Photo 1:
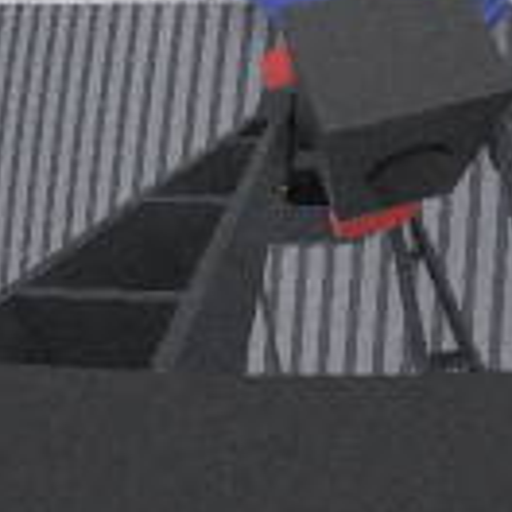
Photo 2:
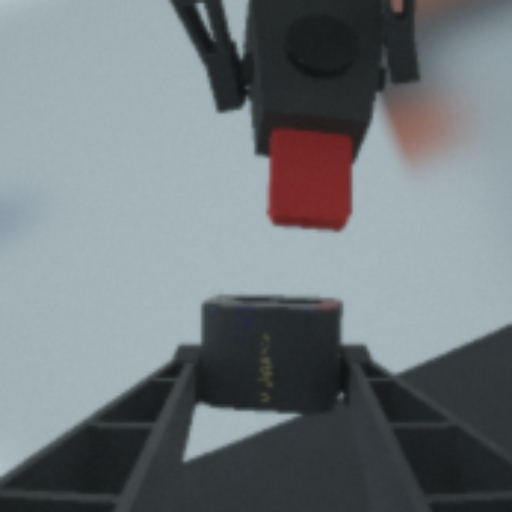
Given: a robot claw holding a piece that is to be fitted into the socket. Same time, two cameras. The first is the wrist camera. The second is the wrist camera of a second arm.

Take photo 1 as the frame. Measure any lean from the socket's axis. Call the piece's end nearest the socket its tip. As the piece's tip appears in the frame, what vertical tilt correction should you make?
Tip tilted up
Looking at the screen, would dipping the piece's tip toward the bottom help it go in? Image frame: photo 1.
No
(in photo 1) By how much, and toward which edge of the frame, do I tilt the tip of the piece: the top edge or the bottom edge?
25° toward the top edge
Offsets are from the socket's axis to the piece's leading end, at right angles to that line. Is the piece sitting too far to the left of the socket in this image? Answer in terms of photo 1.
No
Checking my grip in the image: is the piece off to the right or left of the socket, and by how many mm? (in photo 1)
Right, 8.8 mm
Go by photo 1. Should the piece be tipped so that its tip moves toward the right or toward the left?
Its tip should move toward the left.
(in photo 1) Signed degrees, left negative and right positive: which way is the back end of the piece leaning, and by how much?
-4°
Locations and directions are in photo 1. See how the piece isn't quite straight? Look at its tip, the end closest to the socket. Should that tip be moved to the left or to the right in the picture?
Left
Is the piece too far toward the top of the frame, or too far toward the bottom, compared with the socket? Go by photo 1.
Too far toward the bottom
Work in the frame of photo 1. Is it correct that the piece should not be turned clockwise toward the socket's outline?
No
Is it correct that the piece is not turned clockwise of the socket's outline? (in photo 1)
Yes
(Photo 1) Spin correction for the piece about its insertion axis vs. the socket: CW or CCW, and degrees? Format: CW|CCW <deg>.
CW 15
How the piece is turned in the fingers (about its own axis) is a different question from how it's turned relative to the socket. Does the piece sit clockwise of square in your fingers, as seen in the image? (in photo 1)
No
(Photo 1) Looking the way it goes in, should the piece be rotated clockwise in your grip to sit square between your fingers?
Yes
